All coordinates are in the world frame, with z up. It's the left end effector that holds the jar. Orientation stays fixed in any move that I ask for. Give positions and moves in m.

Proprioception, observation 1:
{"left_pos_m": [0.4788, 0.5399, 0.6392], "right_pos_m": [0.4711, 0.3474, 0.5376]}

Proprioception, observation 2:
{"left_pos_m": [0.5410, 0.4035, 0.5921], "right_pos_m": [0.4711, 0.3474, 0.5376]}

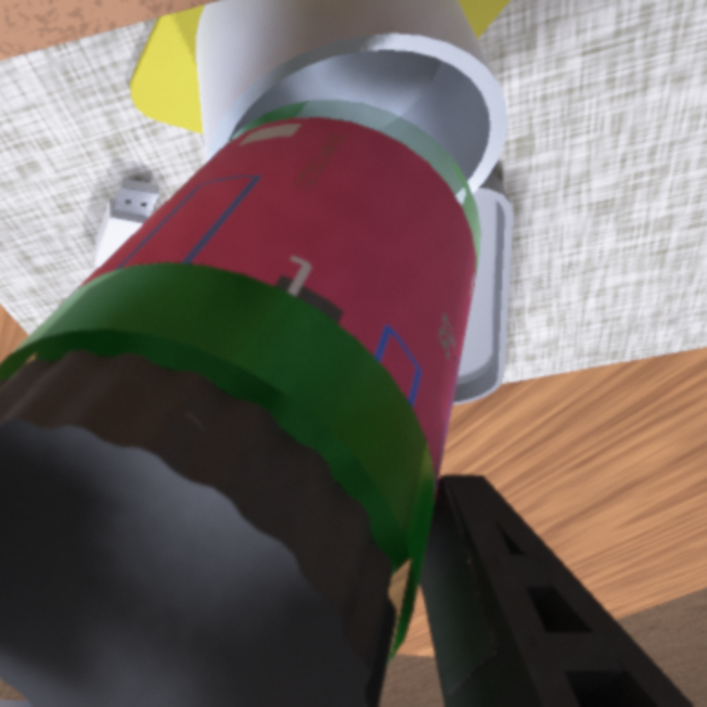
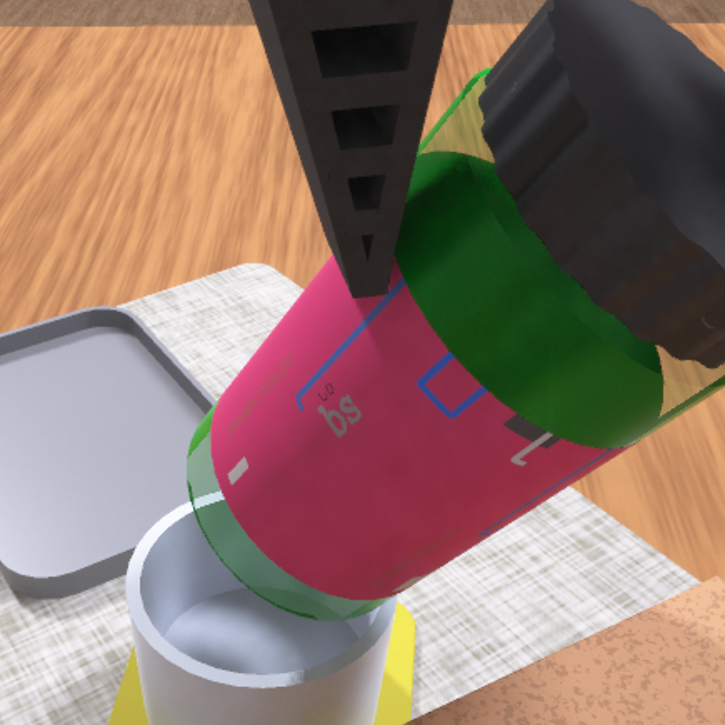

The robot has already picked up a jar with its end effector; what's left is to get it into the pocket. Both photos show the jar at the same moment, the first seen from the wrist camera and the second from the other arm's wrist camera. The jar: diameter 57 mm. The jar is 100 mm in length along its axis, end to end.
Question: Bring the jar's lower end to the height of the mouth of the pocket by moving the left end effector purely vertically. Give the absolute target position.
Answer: [0.5410, 0.4035, 0.5705]
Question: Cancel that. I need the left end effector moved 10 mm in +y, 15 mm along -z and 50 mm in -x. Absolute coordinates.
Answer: [0.4910, 0.4135, 0.5771]
